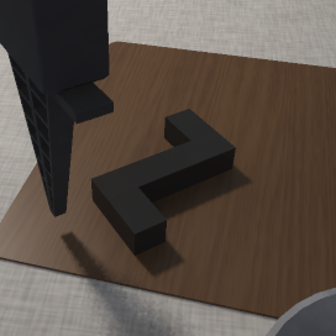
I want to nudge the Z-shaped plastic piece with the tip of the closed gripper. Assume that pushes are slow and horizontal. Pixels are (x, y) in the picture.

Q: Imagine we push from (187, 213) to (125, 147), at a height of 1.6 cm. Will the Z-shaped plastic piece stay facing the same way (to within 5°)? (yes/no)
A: no
